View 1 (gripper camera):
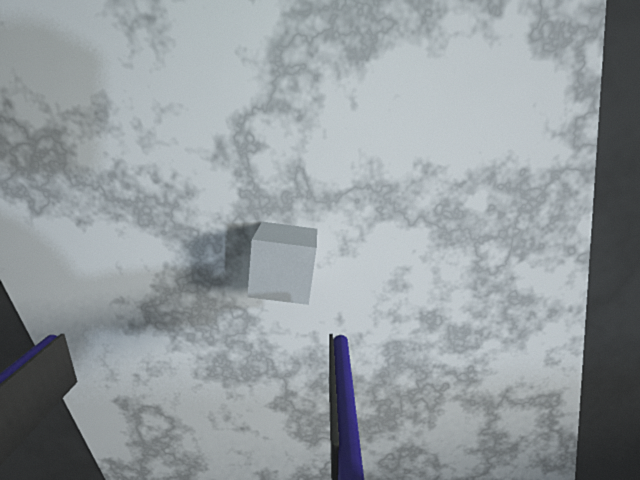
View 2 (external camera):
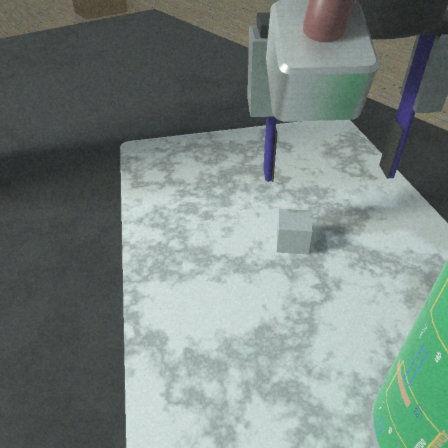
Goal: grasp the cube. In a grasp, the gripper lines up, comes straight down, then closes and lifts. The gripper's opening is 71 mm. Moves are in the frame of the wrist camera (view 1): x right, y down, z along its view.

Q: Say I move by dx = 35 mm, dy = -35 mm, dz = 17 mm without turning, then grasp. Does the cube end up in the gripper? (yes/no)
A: no
